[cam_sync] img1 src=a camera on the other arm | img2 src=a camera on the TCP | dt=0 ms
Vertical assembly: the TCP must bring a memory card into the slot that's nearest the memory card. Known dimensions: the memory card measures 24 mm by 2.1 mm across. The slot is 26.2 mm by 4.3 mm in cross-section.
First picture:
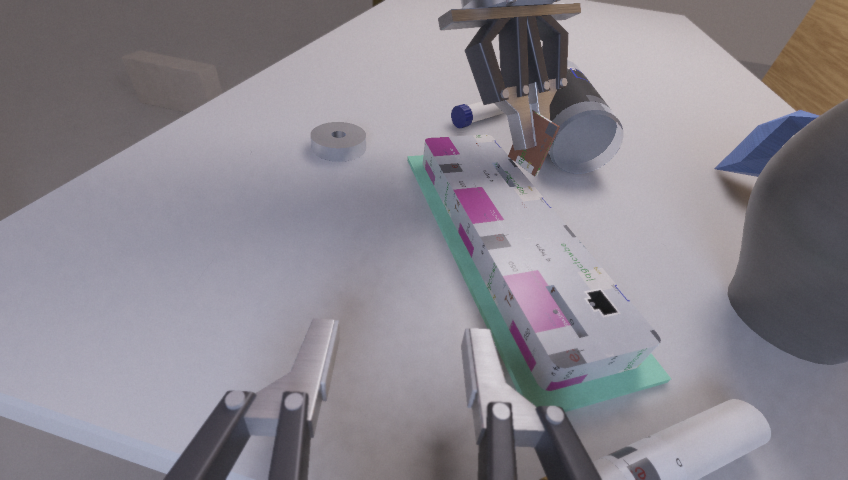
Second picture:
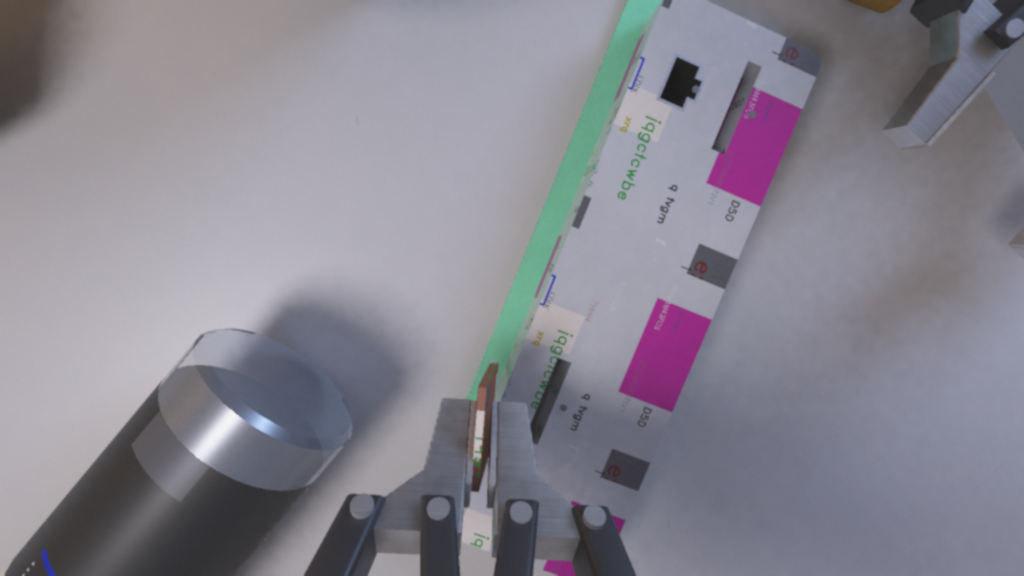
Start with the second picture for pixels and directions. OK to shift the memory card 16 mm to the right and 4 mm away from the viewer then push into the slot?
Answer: No. Swing the memory card's back end 6° to the right and 4° away from the viewer, pivoting on its leading end. Twist it 17° clockwise, as seen from its back end. Then make that move, and slide it straight in.
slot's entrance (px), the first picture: (503, 174)
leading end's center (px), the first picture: (521, 166)
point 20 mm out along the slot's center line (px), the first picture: (511, 143)
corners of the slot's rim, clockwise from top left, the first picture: (491, 162), (497, 162), (516, 186), (509, 187)
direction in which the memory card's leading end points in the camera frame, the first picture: [-0.21, 0.74, 0.64]
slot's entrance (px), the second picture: (547, 401)
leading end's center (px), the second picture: (491, 401)
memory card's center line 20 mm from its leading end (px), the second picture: (484, 423)
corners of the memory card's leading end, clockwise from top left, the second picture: (491, 360), (498, 360), (492, 443), (484, 442)
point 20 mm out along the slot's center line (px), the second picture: (557, 426)
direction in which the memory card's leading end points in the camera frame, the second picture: [0.05, -0.04, 1.00]
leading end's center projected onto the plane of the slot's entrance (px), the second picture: (491, 401)
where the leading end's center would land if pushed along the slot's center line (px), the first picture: (521, 167)
